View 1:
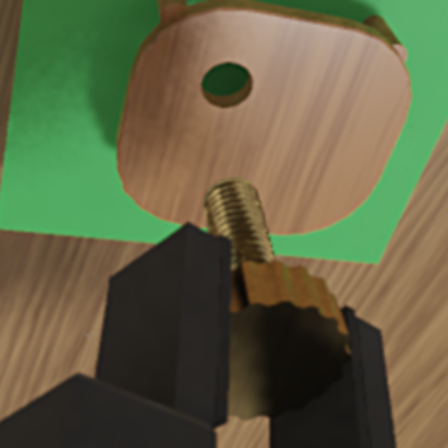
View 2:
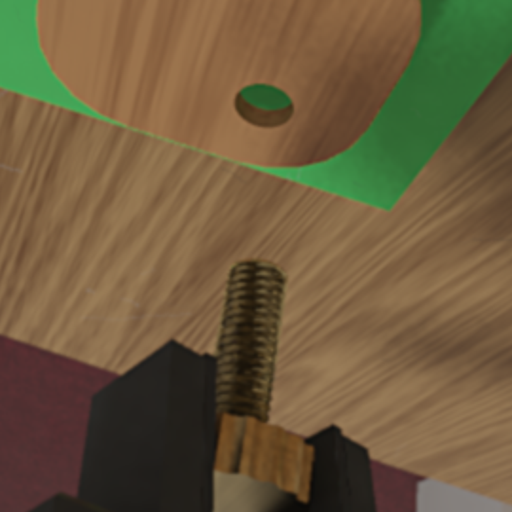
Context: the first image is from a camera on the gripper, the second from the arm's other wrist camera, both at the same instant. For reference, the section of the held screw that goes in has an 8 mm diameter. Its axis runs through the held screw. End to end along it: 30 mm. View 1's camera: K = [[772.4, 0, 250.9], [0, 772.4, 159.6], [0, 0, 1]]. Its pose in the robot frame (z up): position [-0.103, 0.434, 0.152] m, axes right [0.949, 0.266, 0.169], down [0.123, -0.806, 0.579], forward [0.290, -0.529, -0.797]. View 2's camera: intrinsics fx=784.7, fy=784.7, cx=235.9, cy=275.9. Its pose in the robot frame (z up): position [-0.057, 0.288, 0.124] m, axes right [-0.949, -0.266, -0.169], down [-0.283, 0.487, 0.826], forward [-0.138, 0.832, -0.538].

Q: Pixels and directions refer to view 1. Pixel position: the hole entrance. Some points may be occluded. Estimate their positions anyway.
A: (227, 85)
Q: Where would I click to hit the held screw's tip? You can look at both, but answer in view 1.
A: (231, 198)
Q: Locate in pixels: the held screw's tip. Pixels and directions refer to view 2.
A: (258, 274)
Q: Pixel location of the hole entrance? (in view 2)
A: (263, 106)
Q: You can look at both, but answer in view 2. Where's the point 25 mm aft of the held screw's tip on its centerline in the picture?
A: (229, 459)
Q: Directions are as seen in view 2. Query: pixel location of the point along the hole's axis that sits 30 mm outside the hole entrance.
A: (229, 269)
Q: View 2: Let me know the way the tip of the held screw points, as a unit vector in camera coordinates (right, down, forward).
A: [0.15, -0.84, 0.52]
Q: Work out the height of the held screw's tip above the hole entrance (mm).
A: 30.3 mm
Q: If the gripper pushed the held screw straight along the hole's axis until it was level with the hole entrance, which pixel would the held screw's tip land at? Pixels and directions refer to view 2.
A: (289, 107)
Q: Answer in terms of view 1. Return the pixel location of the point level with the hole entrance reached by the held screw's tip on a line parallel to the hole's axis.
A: (204, 89)
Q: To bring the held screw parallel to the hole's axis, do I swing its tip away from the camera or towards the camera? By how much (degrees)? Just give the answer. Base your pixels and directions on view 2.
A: away, 1°
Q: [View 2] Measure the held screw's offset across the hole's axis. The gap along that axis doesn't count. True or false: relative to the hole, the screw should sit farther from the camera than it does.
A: True
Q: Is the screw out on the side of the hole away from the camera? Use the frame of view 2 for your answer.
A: No
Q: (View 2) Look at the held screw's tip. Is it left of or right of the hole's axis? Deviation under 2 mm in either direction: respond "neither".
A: right
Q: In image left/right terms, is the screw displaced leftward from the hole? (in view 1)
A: Yes
